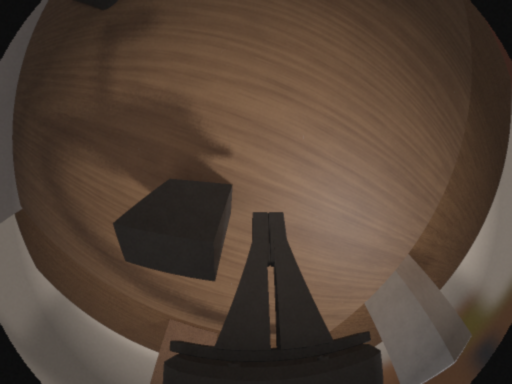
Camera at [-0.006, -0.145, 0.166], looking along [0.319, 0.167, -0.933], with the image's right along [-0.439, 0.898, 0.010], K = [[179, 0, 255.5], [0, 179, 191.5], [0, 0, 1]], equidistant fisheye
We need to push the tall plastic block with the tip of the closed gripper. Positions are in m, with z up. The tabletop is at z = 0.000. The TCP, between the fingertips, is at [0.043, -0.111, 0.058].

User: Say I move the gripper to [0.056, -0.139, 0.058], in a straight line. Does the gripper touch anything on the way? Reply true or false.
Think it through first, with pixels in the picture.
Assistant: Path of the gripper's tip: [267, 215] to [222, 214]
Height above the table: 0.058 m to 0.058 m
After 0.019 m, a finger hits the tall plastic block at [212, 258].
Answer: true
